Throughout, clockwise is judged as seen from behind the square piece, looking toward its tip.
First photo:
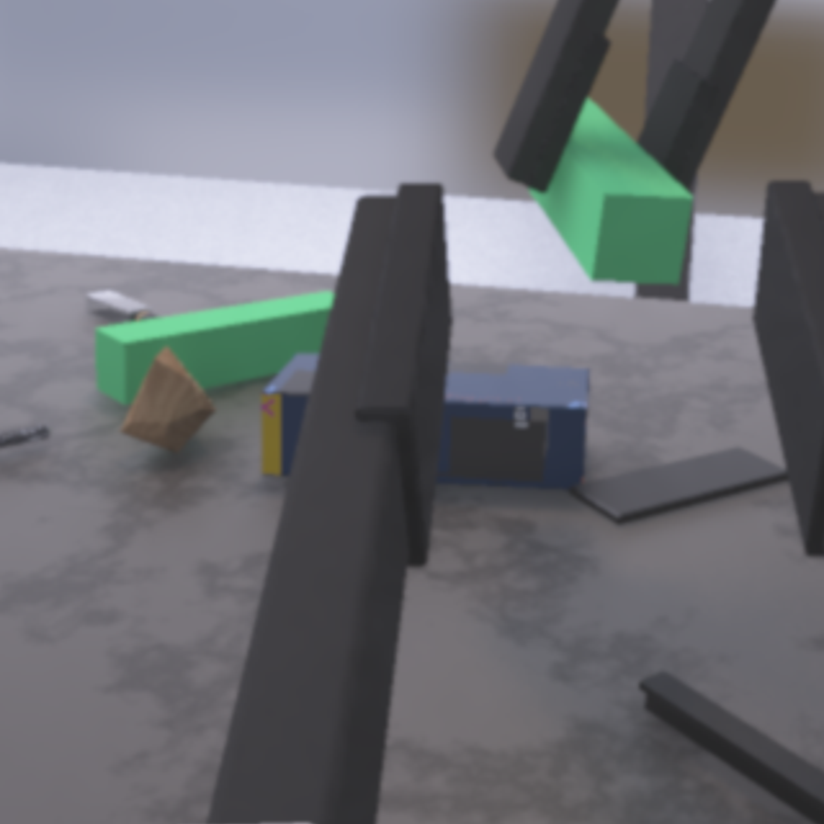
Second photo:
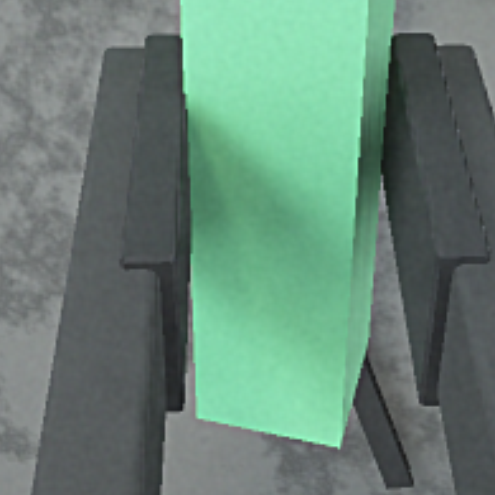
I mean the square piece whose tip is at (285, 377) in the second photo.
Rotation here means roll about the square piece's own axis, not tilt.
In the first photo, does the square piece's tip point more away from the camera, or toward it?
Toward
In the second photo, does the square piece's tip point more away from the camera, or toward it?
Away
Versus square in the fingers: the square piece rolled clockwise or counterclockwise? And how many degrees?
16° clockwise
